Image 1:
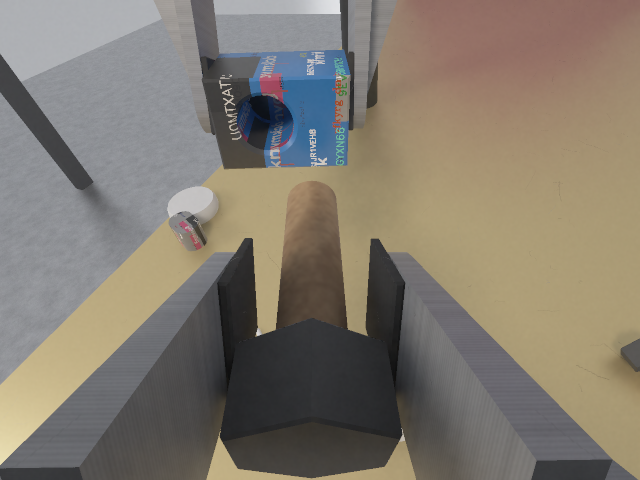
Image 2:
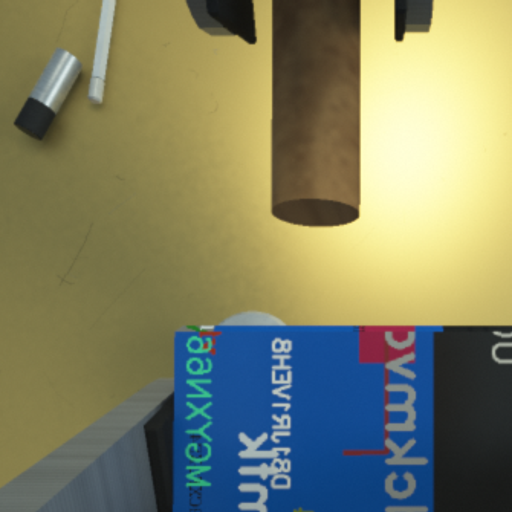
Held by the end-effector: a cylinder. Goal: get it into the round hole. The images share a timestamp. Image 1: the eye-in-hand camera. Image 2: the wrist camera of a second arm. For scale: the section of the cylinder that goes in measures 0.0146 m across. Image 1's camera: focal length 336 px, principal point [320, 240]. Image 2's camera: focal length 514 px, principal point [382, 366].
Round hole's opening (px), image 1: [265, 126]
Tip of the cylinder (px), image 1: [312, 201]
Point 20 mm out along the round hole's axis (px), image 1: [257, 157]
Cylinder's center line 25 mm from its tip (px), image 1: [311, 262]
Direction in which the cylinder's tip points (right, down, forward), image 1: [-0.02, -0.68, 0.73]
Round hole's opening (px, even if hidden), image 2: [408, 335]
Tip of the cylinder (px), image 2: [316, 214]
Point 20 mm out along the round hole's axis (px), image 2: [408, 191]
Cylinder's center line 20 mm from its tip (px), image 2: [316, 95]
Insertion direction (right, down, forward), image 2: [0.00, 1.00, -0.02]
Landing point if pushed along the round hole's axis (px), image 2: [315, 342]
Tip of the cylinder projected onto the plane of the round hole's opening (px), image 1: [312, 164]

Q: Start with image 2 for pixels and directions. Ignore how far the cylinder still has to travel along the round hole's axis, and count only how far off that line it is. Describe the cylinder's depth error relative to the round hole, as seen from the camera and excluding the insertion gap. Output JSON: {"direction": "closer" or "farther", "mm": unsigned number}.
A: {"direction": "farther", "mm": 14.6}

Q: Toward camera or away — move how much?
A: 14.6 mm toward the camera.
